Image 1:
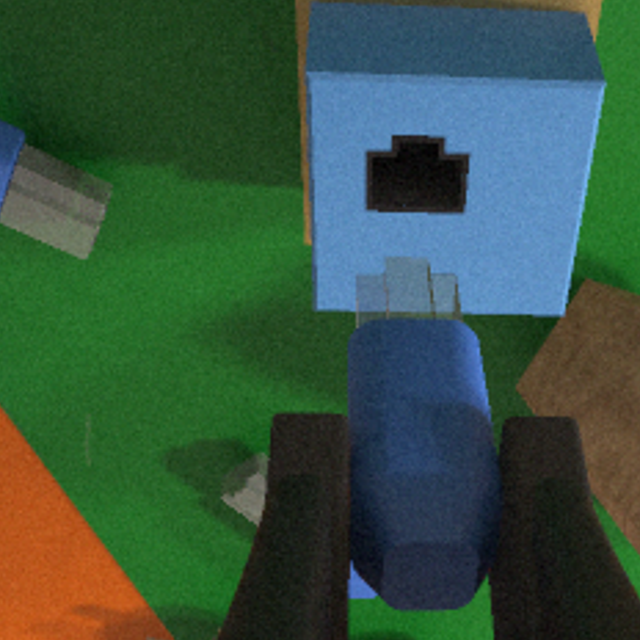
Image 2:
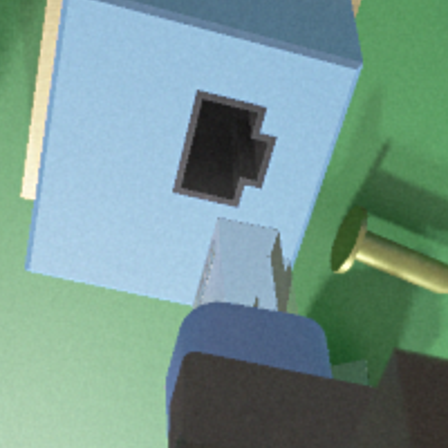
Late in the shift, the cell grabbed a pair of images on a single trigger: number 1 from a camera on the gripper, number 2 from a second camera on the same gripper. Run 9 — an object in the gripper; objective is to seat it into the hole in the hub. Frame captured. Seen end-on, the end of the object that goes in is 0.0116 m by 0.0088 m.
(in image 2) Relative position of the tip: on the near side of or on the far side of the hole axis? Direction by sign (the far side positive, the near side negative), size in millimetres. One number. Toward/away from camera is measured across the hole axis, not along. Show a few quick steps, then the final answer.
Image 2: tip at x=234, y=268, hole at x=218, y=151
Image 1: tip at x=404, y=298, hole at x=416, y=182
Let g be the gap along the axis, d the offset away from image 2's camera, and s the offset to the right in image 2
s ≈ 1.4 mm
In image 2 it looks 11.7 mm out along the axis: 0.48 g + 0.88 d - 0.01 s = 11.7
In image 1 it looks 12.6 mm out along the axis: 0.49 g - 0.16 d - 0.86 s = 12.6
Solving: g = 27.6 mm, d = -1.7 mm
Answer: -1.7
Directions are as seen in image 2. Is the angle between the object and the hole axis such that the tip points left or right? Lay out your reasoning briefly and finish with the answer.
Tip at x=234, y=268
10 mm back along its center line: x=240, y=328
If it were straight, that would be at x=236, y=325
The difference has a component of 4.4 px right
At about 9.78 px/mm, that's 4.4 / 9.78 = 0.4 mm
Its back end leans asin(0.4 / 10) = 2° that way, so its tip points left
Answer: Left
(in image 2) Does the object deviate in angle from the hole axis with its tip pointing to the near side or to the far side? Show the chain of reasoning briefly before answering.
If it were straight, the object would be seen about 34° from end-on
It's seen about 36° from end-on
Its back end leans 36 - 34 = 2° to the far side, so its tip points to the near side
Answer: Near side
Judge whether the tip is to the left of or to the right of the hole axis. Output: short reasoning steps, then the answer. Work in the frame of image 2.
Tip at x=234, y=268, hole at x=218, y=151
Gap along the axis ≈ 27.6 mm
Pushed straight in, it lands at x=229, y=136
Its miss has a component of 11.5 px right
Scale that way ≈ 8.12 px/mm
Offset = 11.5 / 8.12 = 1.4 mm
Answer: Right
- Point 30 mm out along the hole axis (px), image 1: x=423, y=317
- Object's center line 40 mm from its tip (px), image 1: x=425, y=534
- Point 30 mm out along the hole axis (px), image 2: x=221, y=296
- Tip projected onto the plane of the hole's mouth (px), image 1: x=400, y=176
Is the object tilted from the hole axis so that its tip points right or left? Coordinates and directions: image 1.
Left
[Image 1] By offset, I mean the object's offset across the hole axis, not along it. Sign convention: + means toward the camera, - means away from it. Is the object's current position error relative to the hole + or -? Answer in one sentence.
The error is +.
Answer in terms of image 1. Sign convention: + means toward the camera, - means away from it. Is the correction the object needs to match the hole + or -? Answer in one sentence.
The correction is -.
